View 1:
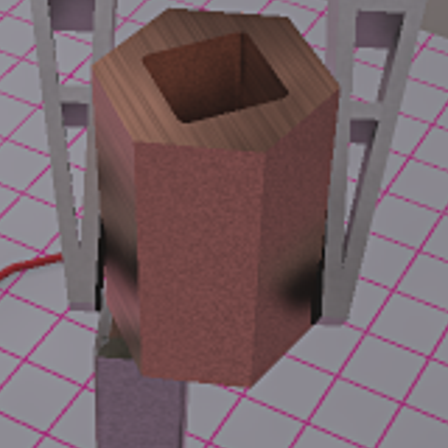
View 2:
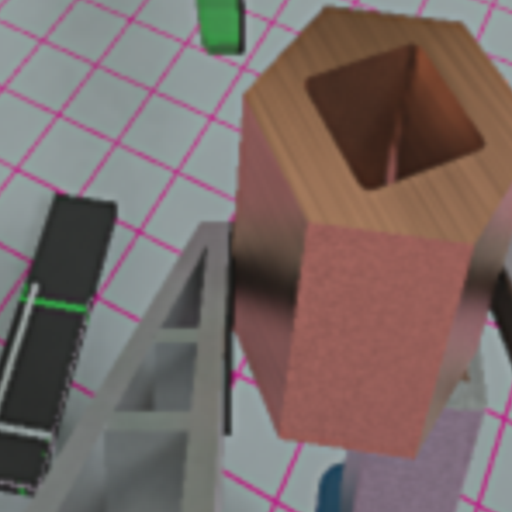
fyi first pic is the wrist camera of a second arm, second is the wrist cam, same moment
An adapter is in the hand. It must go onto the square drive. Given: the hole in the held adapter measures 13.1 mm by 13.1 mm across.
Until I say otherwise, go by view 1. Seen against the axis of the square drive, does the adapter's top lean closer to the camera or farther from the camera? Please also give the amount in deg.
1° closer
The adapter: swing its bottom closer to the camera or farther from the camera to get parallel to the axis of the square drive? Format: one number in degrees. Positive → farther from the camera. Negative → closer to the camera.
-1
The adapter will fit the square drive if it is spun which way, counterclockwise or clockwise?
clockwise
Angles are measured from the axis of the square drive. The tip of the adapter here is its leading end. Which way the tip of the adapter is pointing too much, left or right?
It points too much to the right.
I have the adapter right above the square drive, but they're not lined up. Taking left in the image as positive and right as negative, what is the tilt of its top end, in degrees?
2°
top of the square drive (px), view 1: [144, 316]
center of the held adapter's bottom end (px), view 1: [208, 315]
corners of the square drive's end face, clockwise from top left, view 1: [110, 285], [186, 291], [180, 347], [101, 341]
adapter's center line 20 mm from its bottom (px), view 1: [211, 203]
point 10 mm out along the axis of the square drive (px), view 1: [145, 262]
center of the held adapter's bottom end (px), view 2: [351, 333]
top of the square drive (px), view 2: [427, 339]
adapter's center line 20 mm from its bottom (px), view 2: [370, 230]
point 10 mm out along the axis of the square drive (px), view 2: [437, 291]
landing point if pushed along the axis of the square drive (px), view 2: [350, 337]
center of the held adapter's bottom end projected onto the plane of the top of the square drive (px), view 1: [208, 319]
